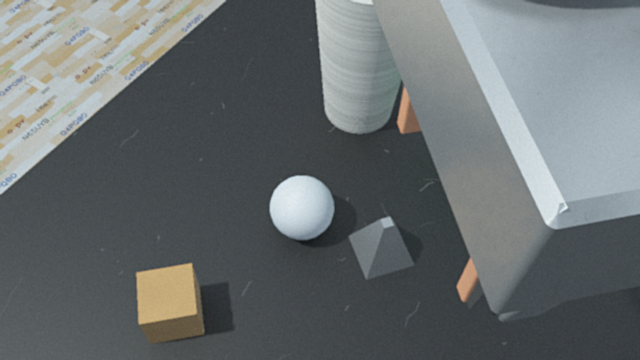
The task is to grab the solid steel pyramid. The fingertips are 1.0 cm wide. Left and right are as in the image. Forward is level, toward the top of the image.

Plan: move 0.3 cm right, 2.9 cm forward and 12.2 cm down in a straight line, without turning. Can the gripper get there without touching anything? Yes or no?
No
